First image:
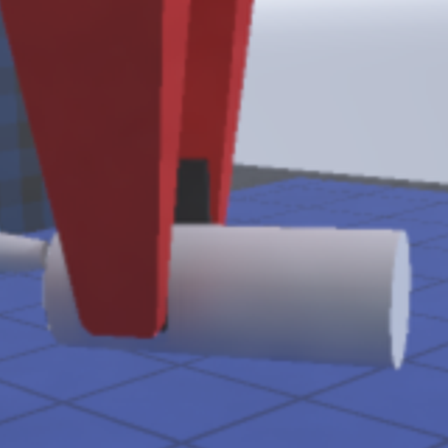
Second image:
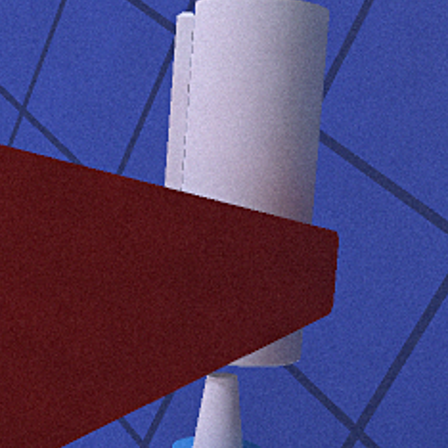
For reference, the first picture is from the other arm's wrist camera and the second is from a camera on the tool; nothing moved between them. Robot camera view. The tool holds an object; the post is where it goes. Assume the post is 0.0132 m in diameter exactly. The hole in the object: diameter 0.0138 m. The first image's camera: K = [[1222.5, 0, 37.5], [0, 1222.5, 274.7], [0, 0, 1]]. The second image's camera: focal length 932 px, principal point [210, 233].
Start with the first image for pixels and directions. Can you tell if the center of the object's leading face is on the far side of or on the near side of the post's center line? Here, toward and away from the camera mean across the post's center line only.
far side
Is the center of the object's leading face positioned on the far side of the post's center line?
yes
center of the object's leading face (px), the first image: [66, 284]
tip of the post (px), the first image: [45, 255]
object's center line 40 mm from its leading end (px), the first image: [351, 297]
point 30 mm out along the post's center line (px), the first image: [256, 261]
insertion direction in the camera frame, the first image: [-0.92, -0.03, 0.38]
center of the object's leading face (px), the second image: [235, 352]
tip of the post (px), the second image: [222, 375]
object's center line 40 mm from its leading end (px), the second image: [258, 55]
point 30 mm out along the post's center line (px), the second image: [236, 145]
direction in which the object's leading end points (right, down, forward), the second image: [-0.08, 0.99, 0.07]
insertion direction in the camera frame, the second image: [-0.06, 1.00, 0.05]
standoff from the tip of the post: 0.22 cm
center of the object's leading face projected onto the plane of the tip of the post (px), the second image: [234, 368]
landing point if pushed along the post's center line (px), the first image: [52, 283]
